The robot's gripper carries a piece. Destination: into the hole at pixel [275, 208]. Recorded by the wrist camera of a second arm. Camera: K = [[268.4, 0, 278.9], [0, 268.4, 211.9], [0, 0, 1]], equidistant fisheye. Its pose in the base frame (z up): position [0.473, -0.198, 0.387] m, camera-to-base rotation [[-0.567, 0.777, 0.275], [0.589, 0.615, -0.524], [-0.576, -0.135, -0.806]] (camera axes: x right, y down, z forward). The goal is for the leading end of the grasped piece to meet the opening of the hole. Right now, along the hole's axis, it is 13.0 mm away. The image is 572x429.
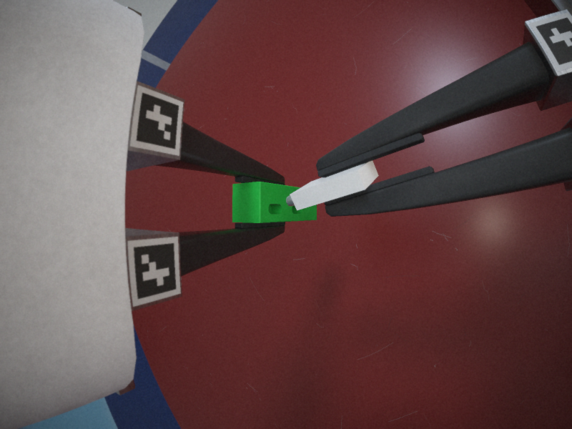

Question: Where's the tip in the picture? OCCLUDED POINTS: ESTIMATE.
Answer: (292, 199)

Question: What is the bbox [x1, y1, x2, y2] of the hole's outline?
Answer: [268, 203, 281, 214]

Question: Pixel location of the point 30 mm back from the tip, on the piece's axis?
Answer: (359, 176)

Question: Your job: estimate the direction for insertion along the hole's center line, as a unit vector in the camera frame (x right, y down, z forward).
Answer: [-0.82, 0.00, 0.57]

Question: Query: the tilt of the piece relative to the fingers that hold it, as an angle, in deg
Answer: 0°

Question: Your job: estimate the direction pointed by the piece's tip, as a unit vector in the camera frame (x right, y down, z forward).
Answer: [-0.71, 0.23, 0.66]

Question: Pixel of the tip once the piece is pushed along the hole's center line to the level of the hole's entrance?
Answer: (267, 199)

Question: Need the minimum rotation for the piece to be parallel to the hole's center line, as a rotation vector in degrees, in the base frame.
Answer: [-7, -6, -12]

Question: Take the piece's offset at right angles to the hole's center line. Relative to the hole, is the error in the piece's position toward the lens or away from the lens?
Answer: Toward the lens

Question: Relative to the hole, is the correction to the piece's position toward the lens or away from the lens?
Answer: Away from the lens

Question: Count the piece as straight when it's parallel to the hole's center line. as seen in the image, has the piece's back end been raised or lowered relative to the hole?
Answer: it's been raised.

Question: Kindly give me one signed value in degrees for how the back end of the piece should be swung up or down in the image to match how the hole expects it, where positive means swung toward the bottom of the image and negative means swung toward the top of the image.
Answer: +13°

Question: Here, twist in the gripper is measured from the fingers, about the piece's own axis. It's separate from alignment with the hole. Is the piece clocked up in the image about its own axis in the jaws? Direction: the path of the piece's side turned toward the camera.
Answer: no

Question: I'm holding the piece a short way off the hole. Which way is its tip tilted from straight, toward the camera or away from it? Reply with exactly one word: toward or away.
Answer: away

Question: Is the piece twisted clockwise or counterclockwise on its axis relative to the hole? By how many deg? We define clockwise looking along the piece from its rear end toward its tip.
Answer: counterclockwise, 22°

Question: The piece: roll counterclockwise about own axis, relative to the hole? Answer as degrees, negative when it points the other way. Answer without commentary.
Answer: 22

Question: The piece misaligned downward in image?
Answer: No

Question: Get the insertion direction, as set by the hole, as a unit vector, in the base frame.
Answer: [0.62, -0.78, 0.01]

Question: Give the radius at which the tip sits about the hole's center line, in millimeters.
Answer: 7.0 mm
